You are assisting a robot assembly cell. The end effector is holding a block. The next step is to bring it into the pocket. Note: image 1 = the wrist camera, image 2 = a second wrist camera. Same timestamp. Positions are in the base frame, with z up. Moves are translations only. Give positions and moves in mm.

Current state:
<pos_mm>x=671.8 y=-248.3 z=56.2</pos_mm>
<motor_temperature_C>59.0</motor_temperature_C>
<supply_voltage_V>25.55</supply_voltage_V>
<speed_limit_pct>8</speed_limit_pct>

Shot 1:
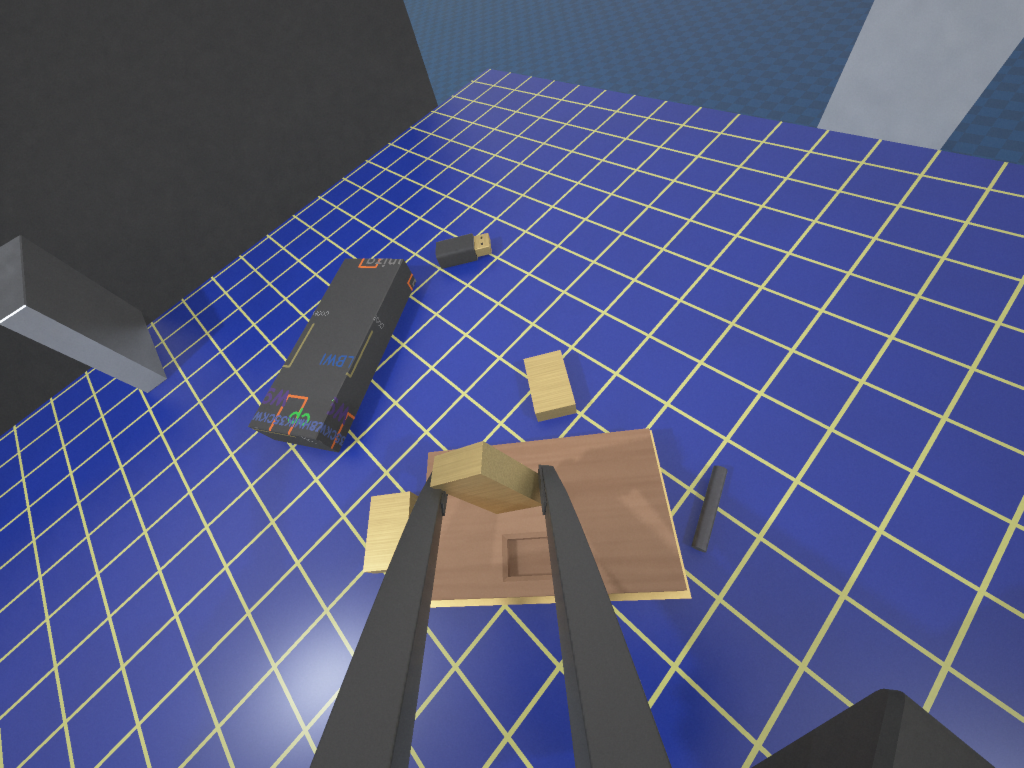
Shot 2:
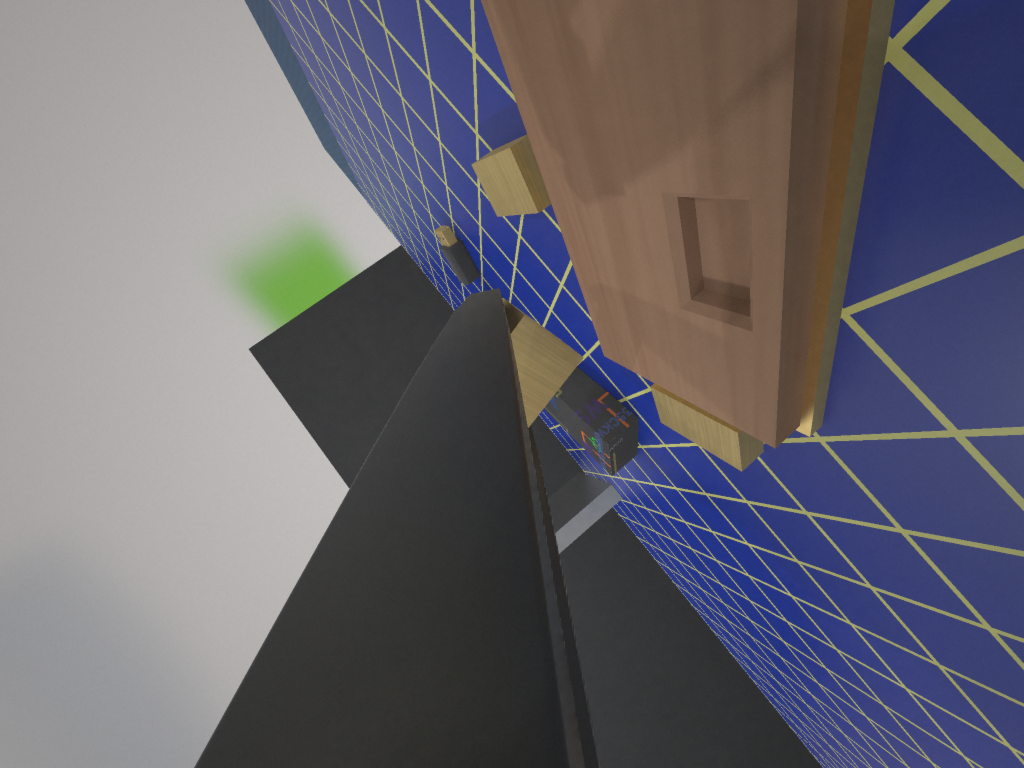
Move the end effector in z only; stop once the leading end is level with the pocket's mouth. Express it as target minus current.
x=0.0 y=0.0 z=-31.1

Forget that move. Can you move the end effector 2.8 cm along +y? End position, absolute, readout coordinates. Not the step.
x=671.8 y=-220.3 z=56.2

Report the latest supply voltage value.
25.55 V
